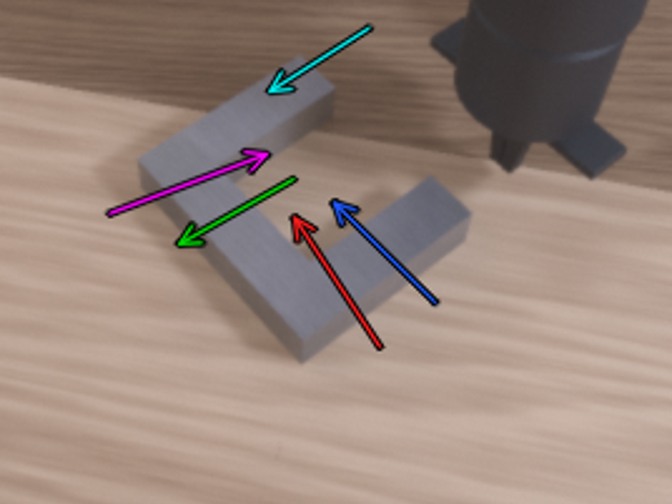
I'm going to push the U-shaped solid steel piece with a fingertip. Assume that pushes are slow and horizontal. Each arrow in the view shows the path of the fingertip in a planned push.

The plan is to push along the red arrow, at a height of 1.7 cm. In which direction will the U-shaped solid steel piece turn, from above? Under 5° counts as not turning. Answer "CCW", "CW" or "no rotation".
no rotation
